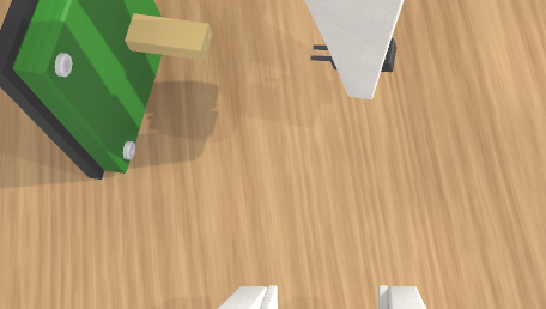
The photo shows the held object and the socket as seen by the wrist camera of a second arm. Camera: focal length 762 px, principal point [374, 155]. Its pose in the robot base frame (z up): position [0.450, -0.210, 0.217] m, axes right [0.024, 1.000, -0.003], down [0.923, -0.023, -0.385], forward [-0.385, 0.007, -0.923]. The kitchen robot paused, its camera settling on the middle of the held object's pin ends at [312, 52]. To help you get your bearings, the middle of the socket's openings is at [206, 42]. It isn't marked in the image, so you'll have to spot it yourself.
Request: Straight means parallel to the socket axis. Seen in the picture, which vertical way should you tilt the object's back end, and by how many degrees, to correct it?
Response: Down, 5.4°
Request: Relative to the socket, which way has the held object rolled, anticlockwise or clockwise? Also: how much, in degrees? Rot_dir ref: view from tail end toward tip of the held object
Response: Hard to tell from this view: probably between 24.0° clockwise and 9.0° anticlockwise. A closer look or another angle would help.
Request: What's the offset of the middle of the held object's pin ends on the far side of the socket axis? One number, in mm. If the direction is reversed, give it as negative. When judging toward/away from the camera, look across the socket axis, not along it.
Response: -1
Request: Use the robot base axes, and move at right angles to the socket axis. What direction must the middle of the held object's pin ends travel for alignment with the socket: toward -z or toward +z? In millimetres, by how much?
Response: -z, 2 mm
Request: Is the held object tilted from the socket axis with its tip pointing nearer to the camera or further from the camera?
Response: Further
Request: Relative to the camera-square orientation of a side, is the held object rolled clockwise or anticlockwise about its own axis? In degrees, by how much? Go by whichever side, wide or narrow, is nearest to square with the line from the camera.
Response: Can't tell exactly from this view: somewhere between 39.0° clockwise and 7.0° clockwise. A closer look or another angle would help.
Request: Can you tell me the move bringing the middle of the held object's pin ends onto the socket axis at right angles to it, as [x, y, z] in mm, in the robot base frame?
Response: [0.2, 0.0, -1.7]
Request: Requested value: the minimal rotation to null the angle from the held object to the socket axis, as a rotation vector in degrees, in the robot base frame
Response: [-11, 2, 0]
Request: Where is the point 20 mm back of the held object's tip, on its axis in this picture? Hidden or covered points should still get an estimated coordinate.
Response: [381, 55]
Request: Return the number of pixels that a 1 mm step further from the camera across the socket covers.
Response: 1.0
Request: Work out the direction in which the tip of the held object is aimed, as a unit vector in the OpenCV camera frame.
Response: [-0.97, -0.06, 0.23]
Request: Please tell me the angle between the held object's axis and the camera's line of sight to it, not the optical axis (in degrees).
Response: 71.5°
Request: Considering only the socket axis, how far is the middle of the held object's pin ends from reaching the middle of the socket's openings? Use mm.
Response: 31 mm
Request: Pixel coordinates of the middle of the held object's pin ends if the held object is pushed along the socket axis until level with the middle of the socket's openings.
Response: [205, 38]
